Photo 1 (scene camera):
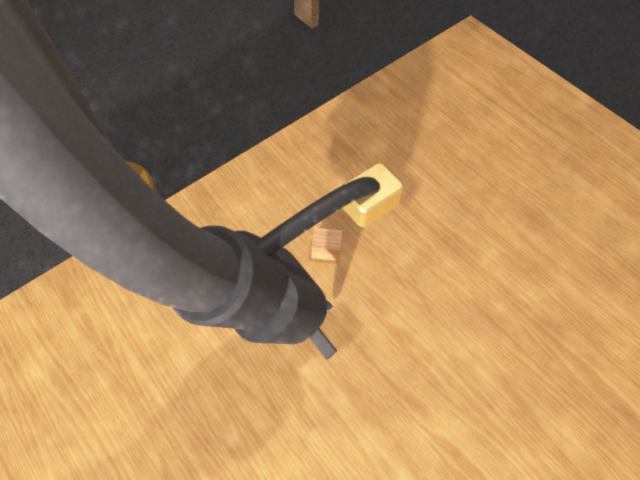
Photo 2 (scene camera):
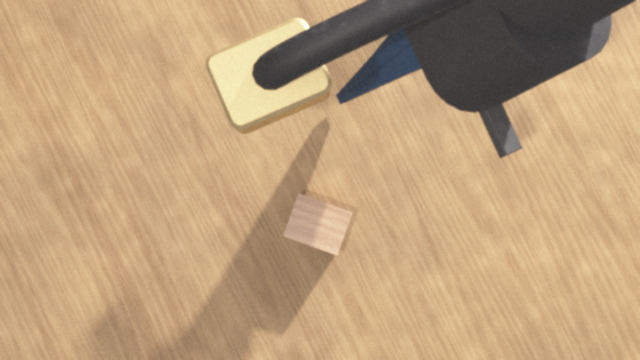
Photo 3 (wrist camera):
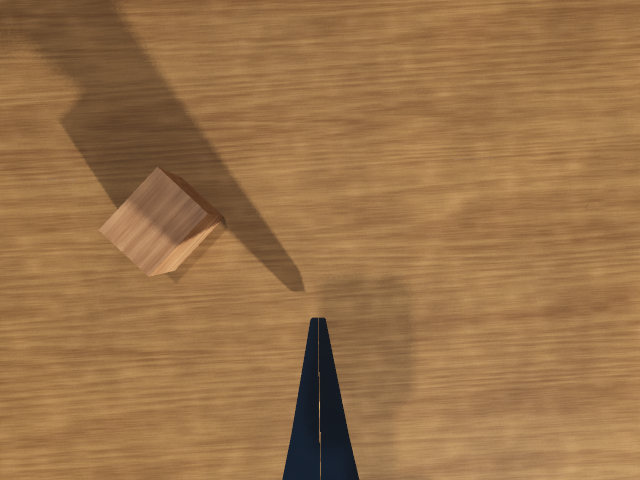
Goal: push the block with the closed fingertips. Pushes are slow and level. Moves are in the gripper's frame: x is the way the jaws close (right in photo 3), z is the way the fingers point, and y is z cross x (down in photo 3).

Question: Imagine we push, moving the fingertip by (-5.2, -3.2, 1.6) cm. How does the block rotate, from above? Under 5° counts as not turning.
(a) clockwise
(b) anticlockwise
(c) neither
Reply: c
